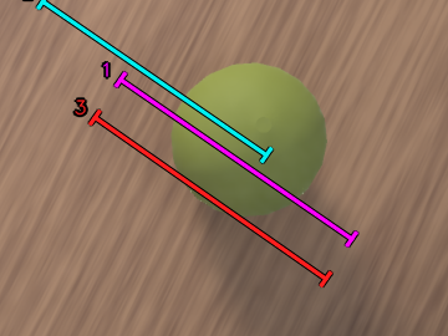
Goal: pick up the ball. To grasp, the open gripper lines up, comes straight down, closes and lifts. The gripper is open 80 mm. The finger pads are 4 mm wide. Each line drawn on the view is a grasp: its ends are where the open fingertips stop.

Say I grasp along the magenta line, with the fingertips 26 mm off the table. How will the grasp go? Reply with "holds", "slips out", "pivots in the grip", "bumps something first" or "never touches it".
holds
